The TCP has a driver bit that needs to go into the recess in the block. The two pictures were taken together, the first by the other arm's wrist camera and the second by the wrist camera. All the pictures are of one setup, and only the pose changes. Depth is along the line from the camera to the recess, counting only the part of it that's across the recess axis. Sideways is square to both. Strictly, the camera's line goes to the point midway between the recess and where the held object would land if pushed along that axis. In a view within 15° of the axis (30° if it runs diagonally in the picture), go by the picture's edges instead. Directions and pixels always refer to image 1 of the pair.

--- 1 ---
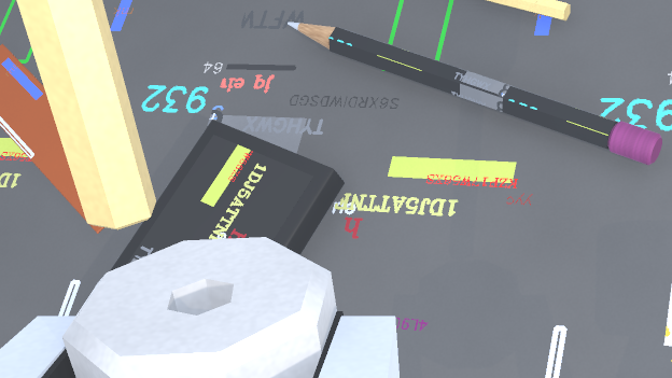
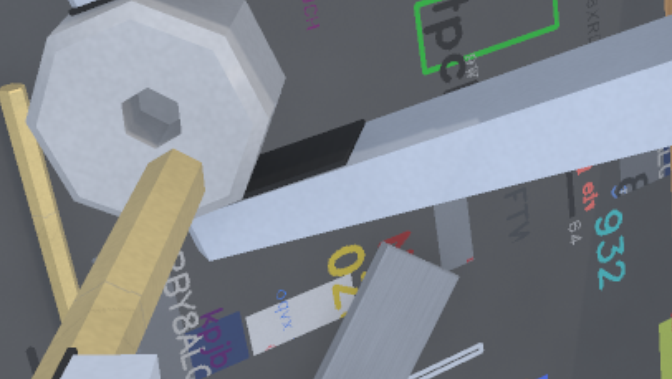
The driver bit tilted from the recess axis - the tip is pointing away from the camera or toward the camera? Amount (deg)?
0 degrees
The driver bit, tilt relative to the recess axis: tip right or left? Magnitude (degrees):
0 degrees
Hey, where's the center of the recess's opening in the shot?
[201, 296]

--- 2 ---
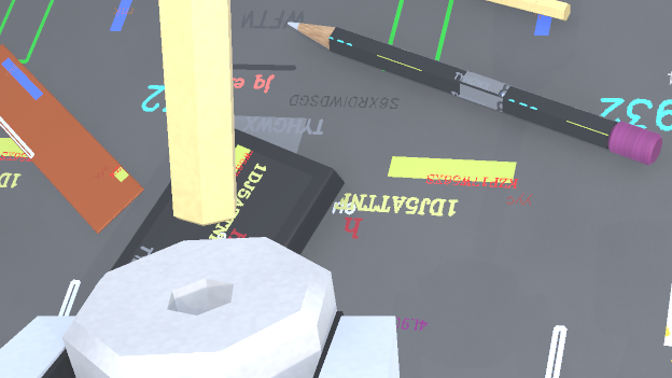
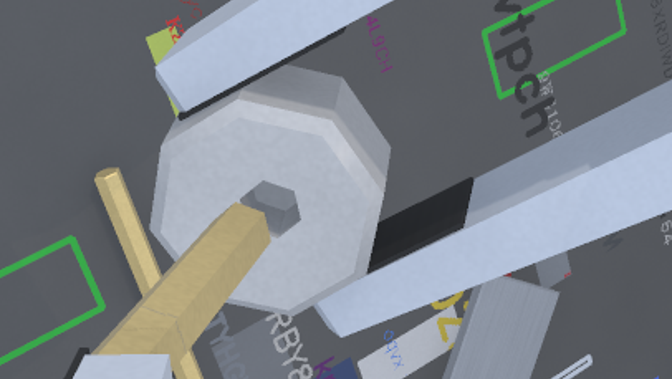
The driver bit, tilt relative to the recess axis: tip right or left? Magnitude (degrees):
left, 9 degrees
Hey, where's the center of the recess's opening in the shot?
[201, 296]
